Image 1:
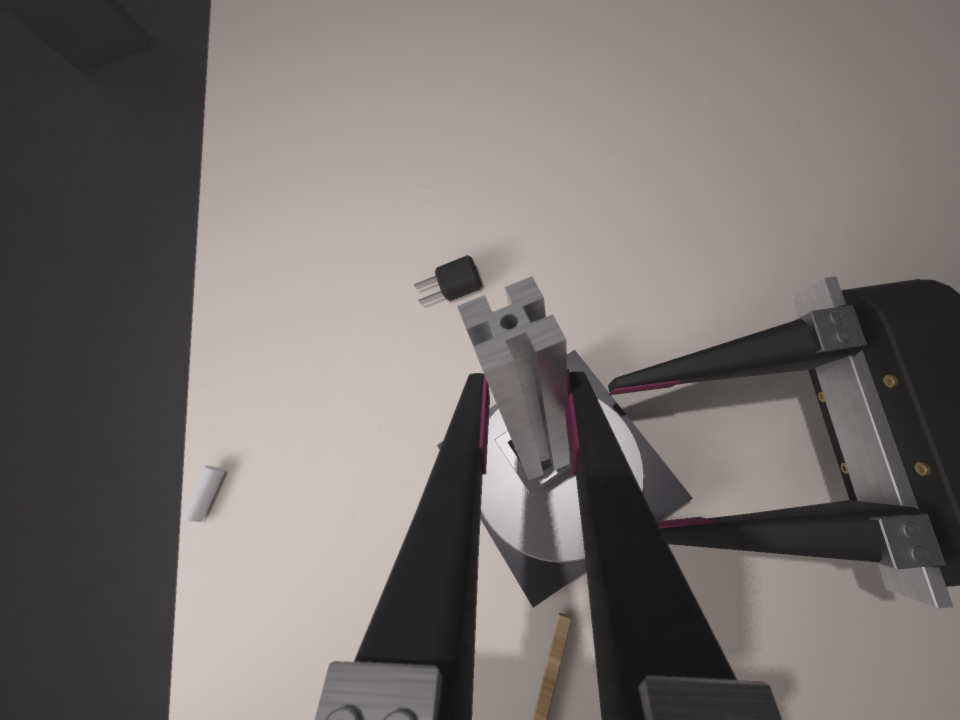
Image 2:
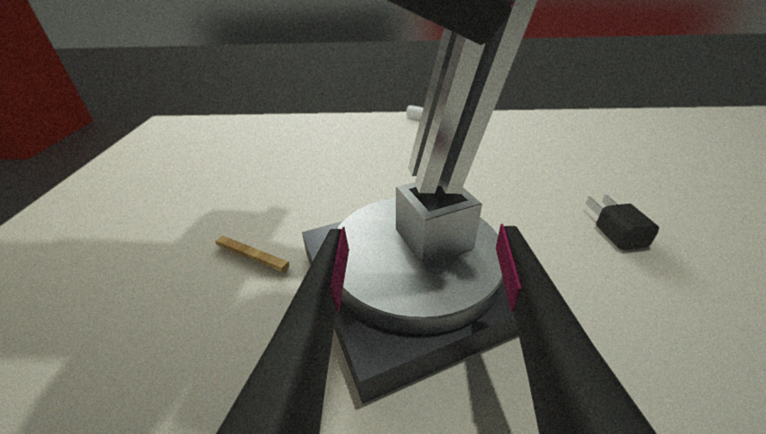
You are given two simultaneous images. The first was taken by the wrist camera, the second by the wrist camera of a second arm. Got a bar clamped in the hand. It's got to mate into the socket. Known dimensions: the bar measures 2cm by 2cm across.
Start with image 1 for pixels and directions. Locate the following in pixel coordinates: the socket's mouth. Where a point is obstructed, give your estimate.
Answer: (537, 448)
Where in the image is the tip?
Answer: (540, 452)
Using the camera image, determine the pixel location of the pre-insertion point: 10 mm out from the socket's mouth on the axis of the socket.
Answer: (535, 446)
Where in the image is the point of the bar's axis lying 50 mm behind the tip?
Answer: (531, 414)
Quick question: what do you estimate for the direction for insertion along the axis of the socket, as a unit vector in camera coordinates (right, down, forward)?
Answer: [0.21, 0.27, 0.94]
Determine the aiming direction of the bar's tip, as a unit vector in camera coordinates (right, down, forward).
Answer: [0.19, 0.46, 0.87]
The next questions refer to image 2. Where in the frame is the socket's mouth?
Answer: (437, 194)
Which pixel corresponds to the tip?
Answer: (433, 180)
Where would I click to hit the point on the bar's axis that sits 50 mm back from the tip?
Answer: (468, 71)
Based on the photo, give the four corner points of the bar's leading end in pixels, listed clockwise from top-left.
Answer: (407, 167), (445, 168), (460, 193), (419, 192)
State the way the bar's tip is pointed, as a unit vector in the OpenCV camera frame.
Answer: [-0.17, 0.75, 0.64]
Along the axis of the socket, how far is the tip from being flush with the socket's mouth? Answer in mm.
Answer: 9 mm
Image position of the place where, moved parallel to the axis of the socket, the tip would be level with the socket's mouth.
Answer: (432, 196)
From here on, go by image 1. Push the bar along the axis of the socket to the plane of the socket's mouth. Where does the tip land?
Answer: (541, 453)
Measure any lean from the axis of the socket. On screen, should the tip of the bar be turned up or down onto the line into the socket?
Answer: up
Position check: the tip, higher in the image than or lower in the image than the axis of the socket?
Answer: Lower
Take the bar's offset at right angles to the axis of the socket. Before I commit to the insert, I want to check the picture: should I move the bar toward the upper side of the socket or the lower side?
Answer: Move it toward the upper side in the picture.
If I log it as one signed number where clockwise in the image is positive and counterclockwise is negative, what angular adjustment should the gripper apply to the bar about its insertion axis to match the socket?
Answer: -11.5°
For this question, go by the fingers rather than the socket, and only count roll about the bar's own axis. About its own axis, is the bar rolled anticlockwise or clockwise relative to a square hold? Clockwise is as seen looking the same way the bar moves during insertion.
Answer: Anticlockwise
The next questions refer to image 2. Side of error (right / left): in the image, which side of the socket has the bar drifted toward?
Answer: Left
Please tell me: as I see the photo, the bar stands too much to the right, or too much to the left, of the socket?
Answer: Too much to the left
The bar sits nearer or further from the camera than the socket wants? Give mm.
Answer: Nearer, 2 mm.
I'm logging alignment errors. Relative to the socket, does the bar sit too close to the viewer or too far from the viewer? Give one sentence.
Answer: It sits too close to the viewer.
